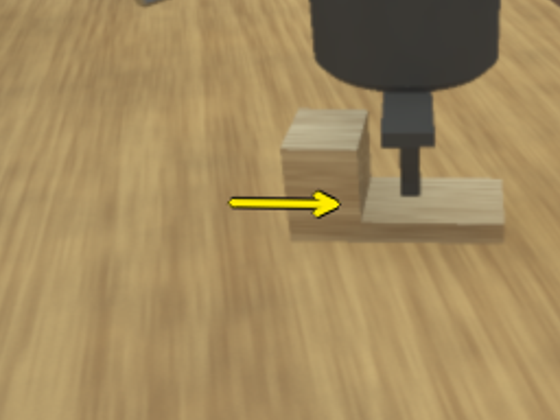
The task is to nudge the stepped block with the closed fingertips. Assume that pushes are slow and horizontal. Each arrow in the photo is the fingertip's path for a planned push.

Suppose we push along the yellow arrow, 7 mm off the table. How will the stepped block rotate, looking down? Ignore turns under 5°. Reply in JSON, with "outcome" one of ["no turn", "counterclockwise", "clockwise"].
{"outcome": "no turn"}
